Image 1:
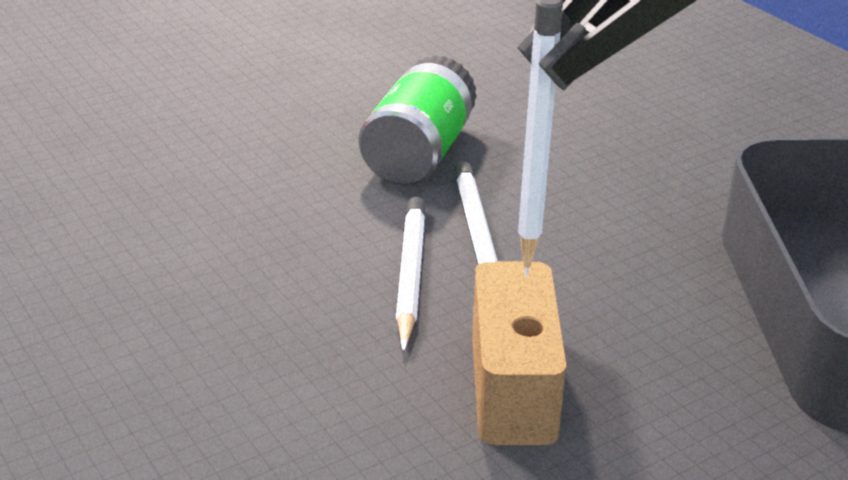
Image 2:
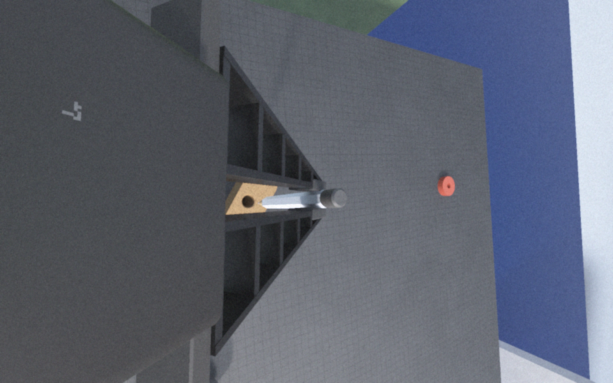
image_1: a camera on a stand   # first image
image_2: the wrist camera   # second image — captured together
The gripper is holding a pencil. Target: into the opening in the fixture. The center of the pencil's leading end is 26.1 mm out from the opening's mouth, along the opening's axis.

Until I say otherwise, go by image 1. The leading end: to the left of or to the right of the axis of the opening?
Left

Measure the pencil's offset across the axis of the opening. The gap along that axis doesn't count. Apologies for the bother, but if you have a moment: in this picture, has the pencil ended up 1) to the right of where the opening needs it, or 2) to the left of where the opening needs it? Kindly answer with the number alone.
2

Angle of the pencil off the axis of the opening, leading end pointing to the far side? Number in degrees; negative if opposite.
3

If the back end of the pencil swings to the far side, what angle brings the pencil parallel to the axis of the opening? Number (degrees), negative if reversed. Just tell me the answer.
3

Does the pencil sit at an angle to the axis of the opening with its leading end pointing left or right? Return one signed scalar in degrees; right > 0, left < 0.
0
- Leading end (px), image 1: [526, 276]
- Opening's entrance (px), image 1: [528, 326]
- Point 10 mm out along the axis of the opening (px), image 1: [529, 307]
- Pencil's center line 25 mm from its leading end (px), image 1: [530, 227]
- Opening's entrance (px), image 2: [248, 201]
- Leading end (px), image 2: [258, 203]
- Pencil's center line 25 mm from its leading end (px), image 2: [267, 202]
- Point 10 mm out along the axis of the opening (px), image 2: [251, 201]
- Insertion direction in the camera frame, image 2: [-0.47, 0.02, 0.88]
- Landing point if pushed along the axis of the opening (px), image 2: [250, 202]
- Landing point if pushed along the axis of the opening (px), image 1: [522, 326]
